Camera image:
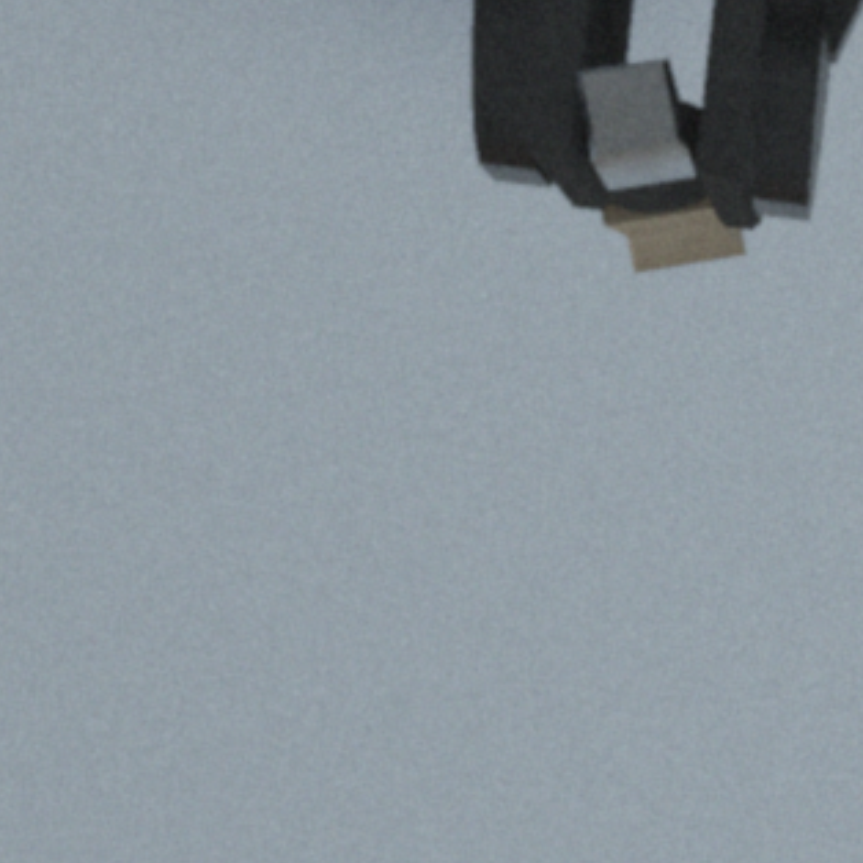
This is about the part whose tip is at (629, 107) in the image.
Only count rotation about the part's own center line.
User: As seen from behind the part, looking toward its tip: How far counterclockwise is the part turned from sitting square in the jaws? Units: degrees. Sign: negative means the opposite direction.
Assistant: -17
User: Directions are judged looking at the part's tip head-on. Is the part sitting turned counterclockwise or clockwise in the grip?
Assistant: Counterclockwise
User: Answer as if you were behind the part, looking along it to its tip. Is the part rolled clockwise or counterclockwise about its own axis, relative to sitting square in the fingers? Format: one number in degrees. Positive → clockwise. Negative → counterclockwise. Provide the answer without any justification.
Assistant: 17
